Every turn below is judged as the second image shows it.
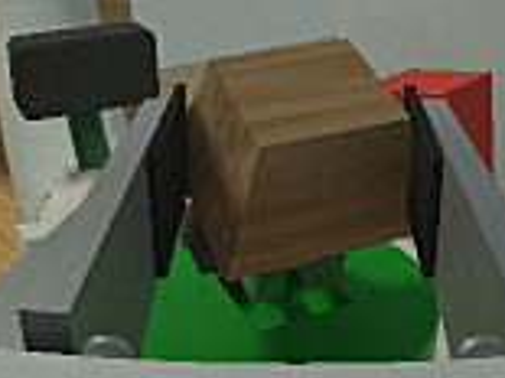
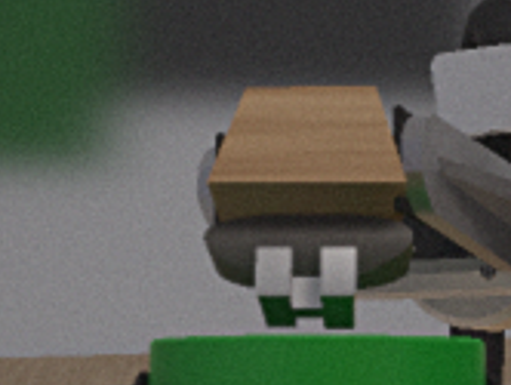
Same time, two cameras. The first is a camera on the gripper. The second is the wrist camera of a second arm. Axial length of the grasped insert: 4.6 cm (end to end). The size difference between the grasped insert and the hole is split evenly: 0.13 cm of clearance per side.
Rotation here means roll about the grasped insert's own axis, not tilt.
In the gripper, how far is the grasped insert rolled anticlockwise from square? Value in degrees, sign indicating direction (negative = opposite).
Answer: -23

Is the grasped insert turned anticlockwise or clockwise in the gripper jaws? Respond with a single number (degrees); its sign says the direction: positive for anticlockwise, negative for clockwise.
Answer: -23
